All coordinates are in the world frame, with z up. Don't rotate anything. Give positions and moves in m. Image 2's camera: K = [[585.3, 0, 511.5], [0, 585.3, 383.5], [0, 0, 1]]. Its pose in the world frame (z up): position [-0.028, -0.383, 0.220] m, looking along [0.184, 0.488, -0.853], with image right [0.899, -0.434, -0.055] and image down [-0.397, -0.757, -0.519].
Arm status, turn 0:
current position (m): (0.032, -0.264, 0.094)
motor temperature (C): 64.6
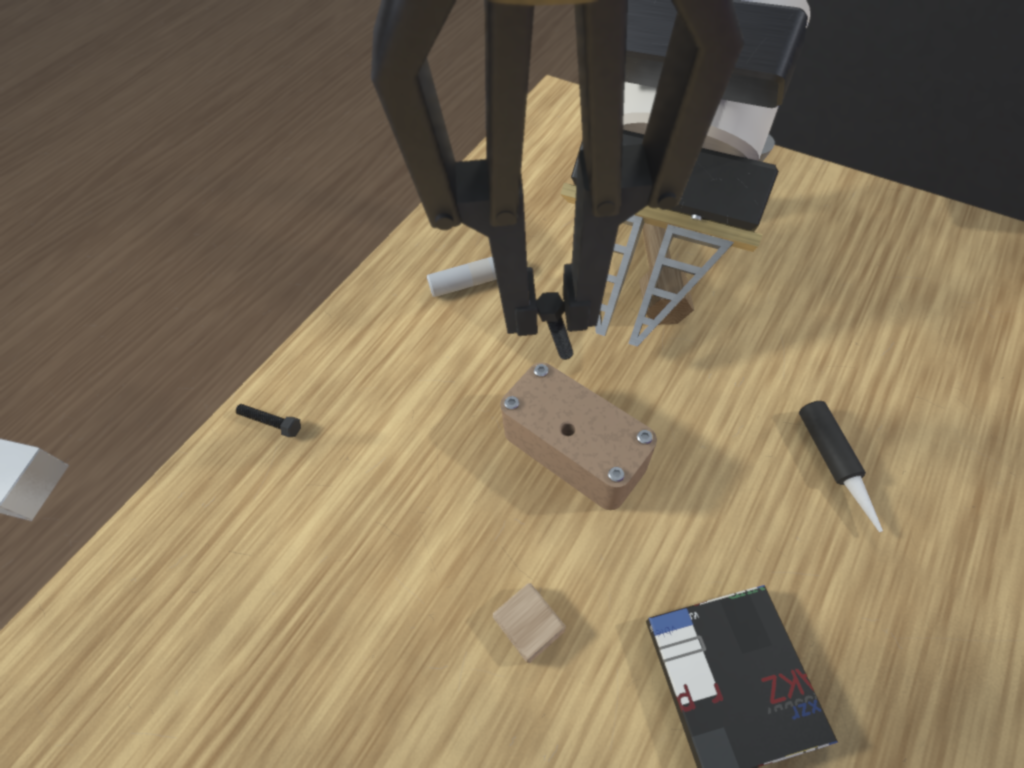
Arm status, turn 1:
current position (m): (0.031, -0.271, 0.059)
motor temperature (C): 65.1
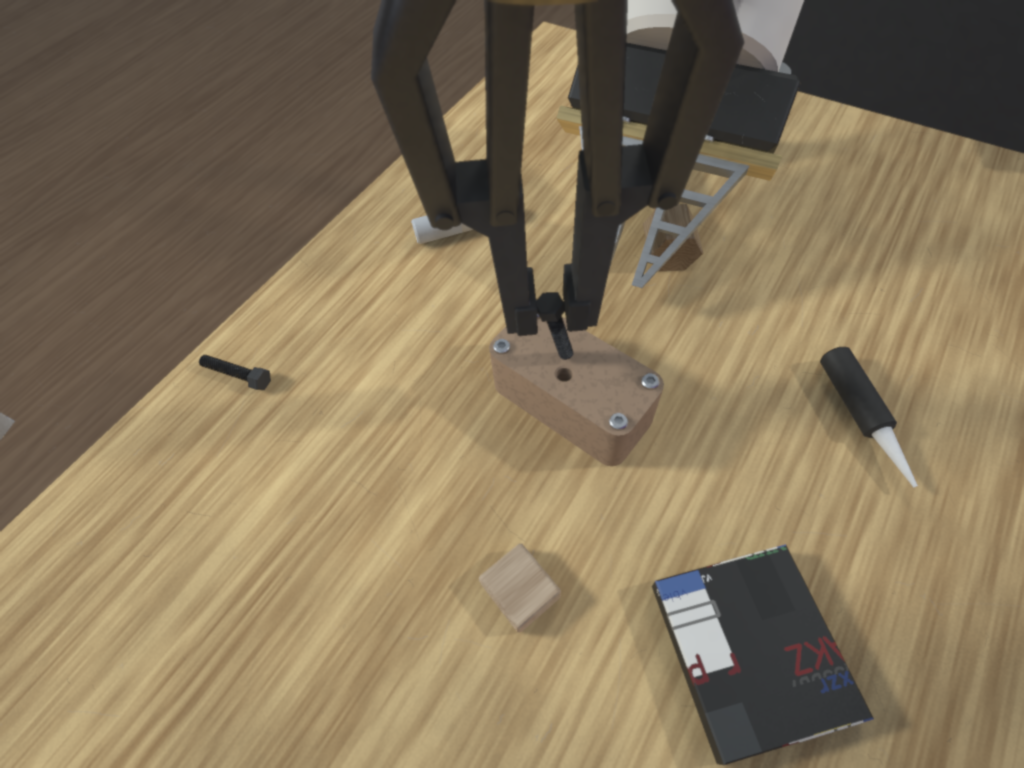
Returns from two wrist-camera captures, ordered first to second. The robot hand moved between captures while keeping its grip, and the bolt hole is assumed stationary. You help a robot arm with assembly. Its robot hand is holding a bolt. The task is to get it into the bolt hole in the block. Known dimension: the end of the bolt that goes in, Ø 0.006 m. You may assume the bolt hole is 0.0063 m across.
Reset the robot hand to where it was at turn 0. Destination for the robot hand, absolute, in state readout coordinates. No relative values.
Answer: (0.032, -0.264, 0.094)
